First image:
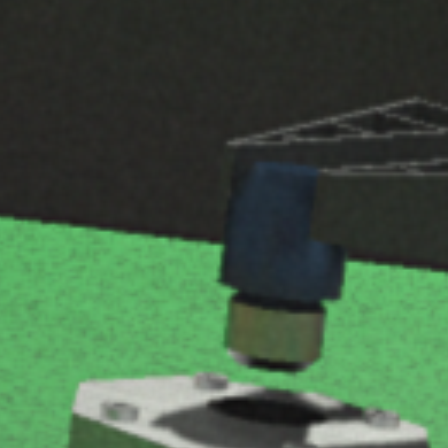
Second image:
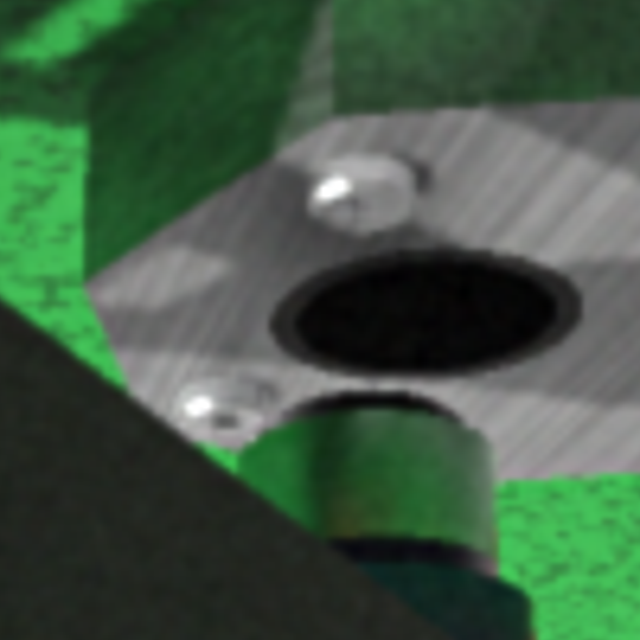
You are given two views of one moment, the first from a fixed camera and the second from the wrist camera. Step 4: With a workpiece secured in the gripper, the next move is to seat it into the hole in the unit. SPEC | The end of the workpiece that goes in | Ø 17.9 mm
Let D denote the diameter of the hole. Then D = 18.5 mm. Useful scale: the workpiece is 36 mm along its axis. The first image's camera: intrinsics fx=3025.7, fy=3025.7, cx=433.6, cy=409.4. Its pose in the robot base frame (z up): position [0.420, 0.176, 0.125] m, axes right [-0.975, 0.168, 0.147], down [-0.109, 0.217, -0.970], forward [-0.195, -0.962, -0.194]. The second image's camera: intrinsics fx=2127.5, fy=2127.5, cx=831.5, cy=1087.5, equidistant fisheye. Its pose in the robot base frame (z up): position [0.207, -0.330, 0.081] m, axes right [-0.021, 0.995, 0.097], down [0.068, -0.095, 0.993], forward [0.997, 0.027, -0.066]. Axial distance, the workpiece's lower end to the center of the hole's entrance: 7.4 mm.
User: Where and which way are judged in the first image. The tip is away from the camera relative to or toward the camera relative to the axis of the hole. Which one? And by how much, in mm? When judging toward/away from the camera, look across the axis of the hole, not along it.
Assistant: 5 mm away
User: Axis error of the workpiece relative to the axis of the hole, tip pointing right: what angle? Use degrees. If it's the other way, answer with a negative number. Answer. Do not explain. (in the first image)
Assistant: 0.7
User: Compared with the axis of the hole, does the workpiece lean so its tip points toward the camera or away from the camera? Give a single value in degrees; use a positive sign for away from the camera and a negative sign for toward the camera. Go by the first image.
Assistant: -1.0
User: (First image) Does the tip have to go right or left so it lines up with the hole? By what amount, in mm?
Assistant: 1 mm right
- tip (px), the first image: [270, 365]
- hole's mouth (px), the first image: [267, 411]
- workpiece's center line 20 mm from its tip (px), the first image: [284, 256]
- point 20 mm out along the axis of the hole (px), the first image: [282, 302]
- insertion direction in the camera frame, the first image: [-0.15, 0.97, 0.19]
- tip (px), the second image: [364, 423]
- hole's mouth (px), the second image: [426, 318]
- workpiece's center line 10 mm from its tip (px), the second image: [367, 559]
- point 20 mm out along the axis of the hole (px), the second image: [440, 586]
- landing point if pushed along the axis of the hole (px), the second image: [360, 327]
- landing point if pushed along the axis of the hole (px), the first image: [264, 405]
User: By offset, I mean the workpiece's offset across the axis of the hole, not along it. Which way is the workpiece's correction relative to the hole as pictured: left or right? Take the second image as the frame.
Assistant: Right
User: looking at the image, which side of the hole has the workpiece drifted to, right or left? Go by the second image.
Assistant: left
